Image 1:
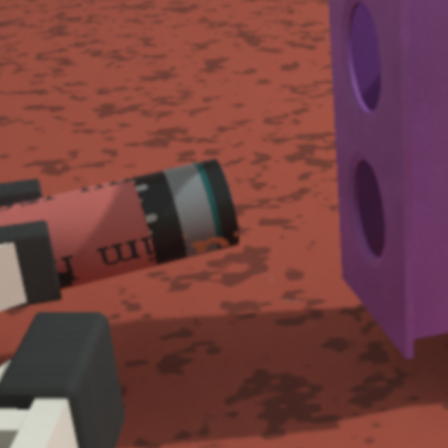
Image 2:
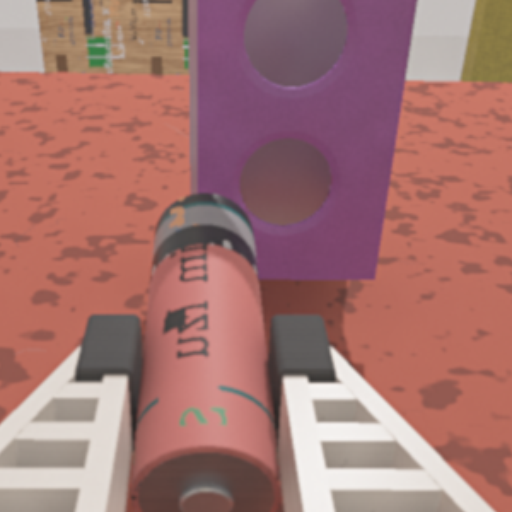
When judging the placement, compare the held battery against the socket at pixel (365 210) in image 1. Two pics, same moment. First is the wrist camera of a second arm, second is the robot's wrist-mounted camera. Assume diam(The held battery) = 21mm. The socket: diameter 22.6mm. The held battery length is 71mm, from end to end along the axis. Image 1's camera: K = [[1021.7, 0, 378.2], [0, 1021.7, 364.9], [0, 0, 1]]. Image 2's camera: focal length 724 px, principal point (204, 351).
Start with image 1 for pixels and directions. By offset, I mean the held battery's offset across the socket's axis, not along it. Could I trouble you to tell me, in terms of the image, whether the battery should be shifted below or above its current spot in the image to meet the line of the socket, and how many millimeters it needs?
Below, 6 mm

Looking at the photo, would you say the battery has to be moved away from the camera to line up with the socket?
No

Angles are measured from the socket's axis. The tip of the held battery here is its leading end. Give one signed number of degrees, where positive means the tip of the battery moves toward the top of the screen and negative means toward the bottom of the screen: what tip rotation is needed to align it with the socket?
-5.3

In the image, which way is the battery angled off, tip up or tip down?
Tip up
